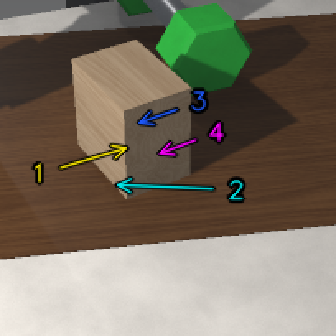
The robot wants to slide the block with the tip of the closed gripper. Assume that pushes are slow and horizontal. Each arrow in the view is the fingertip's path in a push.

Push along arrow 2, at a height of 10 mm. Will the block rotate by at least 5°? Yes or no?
Yes
